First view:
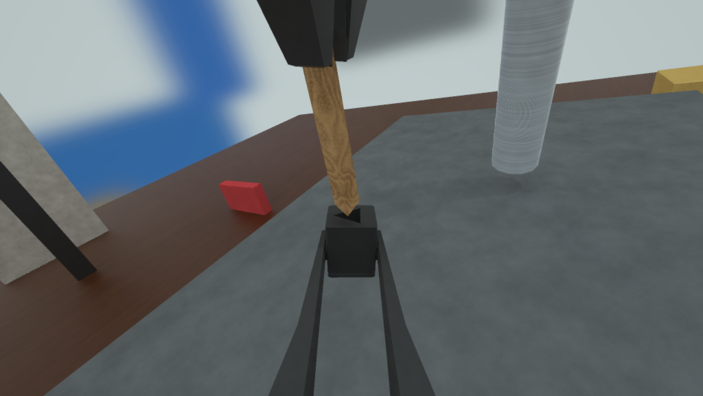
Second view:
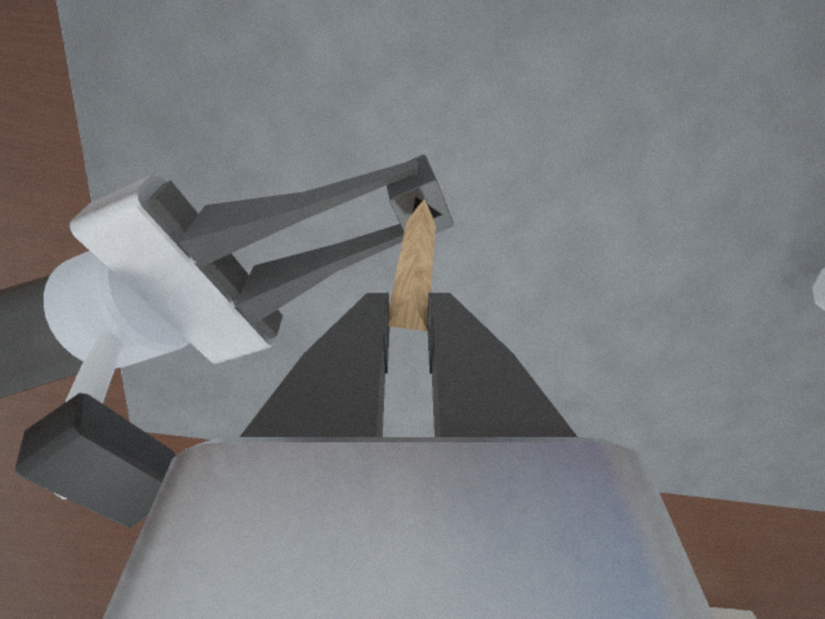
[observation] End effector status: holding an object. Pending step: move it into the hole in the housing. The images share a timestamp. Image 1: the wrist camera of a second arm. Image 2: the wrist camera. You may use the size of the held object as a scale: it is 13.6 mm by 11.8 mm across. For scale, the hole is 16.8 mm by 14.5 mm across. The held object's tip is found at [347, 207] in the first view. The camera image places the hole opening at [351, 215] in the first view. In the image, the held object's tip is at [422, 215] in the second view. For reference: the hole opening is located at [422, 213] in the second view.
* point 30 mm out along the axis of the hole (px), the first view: [351, 162]
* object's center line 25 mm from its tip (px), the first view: [339, 166]
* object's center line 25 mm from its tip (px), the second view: [418, 239]
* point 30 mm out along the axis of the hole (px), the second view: [433, 246]
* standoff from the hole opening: 5.2 mm
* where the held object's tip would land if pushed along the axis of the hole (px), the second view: [420, 210]
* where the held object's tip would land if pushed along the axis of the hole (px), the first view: [347, 215]
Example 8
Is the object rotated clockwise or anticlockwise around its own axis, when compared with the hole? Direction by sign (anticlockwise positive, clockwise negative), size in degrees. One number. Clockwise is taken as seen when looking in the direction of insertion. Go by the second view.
-29
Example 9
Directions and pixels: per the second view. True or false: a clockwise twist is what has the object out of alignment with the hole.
True
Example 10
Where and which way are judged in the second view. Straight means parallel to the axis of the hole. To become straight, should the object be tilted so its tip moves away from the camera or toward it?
It should be tilted so its tip moves toward the camera.
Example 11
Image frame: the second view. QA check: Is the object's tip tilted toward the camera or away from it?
The tip is tilted 8° away from the camera.
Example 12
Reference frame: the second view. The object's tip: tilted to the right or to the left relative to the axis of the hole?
right
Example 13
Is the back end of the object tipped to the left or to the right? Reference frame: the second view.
left
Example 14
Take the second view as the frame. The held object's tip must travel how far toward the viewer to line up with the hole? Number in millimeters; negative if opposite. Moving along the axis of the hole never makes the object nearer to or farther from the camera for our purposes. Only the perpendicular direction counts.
-2.0
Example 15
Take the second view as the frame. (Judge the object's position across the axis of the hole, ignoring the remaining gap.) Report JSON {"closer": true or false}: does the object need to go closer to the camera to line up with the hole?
{"closer": false}
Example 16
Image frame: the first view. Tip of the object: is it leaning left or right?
Right.
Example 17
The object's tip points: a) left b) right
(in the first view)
b
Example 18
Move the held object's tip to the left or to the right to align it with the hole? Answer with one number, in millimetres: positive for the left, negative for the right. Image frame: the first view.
-2.0
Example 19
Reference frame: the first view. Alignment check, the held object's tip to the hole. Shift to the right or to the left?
right
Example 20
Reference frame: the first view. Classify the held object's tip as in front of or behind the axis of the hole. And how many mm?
0.3 mm in front
